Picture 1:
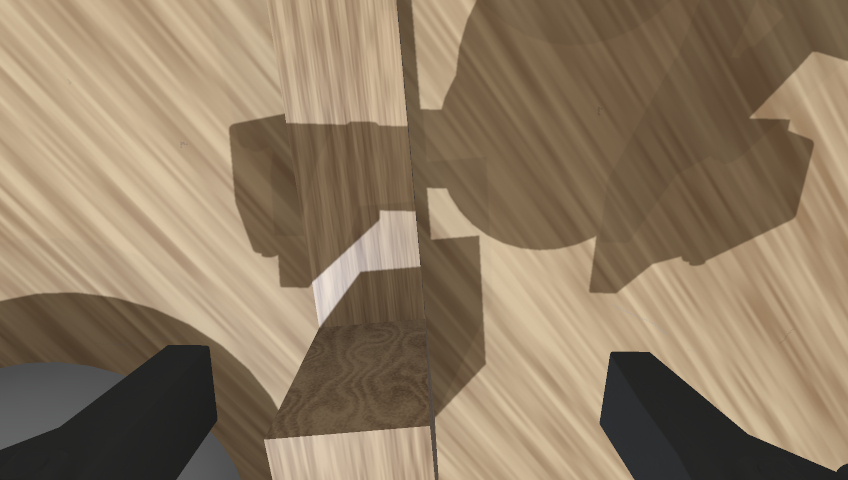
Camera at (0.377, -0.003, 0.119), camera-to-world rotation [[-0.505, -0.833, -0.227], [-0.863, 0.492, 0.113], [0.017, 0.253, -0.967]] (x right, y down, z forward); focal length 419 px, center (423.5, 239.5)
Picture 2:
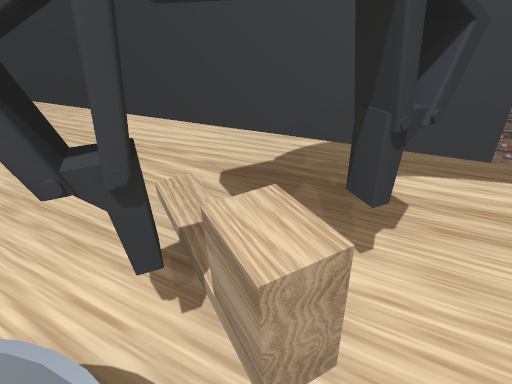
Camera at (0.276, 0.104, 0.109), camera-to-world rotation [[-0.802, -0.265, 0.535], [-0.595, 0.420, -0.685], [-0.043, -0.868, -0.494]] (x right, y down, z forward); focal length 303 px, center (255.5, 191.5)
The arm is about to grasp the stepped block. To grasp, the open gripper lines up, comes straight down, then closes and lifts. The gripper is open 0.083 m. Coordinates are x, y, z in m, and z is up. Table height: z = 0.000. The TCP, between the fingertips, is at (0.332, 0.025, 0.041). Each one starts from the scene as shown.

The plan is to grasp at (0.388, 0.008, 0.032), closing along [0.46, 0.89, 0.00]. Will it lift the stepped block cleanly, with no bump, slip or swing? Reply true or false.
false

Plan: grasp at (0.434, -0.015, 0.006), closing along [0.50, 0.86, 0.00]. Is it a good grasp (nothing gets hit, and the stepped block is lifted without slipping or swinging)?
Yes

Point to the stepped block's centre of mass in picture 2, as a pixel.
(236, 255)

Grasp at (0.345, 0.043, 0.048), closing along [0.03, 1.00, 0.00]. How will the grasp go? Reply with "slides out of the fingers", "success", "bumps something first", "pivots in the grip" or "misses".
slides out of the fingers

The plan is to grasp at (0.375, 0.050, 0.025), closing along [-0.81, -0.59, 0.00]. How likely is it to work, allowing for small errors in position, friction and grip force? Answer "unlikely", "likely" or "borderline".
unlikely

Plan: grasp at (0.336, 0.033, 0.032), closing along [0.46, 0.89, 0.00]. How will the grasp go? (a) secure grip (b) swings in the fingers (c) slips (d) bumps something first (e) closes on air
a

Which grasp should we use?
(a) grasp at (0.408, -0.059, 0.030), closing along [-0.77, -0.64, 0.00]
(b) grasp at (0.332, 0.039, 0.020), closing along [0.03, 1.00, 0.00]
(b)

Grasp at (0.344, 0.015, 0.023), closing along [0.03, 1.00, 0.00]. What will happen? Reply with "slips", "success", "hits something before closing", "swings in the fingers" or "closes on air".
slips

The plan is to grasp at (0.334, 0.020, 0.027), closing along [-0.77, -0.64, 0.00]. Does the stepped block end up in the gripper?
No.

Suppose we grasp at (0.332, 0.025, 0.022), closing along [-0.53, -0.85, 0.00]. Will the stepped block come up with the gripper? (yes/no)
yes

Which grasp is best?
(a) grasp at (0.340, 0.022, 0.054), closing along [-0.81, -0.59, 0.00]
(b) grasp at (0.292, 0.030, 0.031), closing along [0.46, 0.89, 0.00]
(b)
